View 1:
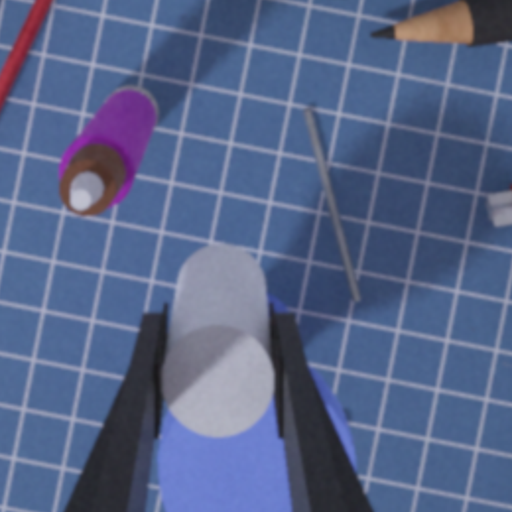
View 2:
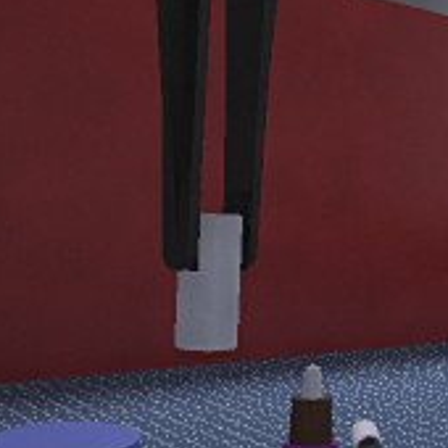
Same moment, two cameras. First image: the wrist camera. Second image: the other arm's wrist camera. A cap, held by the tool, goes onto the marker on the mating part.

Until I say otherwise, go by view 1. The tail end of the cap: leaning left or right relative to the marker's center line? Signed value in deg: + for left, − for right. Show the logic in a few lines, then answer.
Leading end at [221, 287]
30 mm back along its center line: [218, 351]
If it were straight, that would be at [222, 350]
The difference has a component of 2.7 px left
At about 5.76 px/mm, that's 2.7 / 5.76 = 0.5 mm
Its tail end leans asin(0.5 / 30) = 1° that way, so its leading end points right
Answer: 1
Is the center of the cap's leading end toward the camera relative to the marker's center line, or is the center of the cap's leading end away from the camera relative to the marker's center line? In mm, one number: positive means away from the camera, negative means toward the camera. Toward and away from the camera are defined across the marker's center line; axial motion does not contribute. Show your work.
View 1: leading end at [221, 287], marker at [80, 199]
View 2: leading end at [206, 347], marker at [313, 366]
Let g be the gap along the axis, d the offset away from view 1's camera, and s the offset to the right in view 1
s ≈ 33.3 mm
In view 1 it looks 1.0 mm out along the axis: 0.3 g + 0.92 d - 0.27 s = 1.0
In view 2 it looks 5.4 mm out along the axis: 0.98 g + 0.15 d - 0.1 s = 5.4
Solving: g = 7.6 mm, d = 8.4 mm
Answer: 8.4
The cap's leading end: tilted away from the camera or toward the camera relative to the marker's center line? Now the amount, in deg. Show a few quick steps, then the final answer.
If it were straight, the cap would be seen about 20° from end-on
It's seen about 21° from end-on
Its tail end leans 21 - 20 = 1° away from the camera, so its leading end points toward the camera
Answer: Toward, 1°
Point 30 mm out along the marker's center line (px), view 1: [55, 243]
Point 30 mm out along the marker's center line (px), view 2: [316, 274]
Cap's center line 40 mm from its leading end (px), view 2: [211, 216]
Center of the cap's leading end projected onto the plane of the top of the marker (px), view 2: [205, 371]
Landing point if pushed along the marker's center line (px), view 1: [221, 274]
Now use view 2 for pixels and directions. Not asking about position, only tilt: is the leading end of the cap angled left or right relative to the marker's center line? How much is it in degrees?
0°
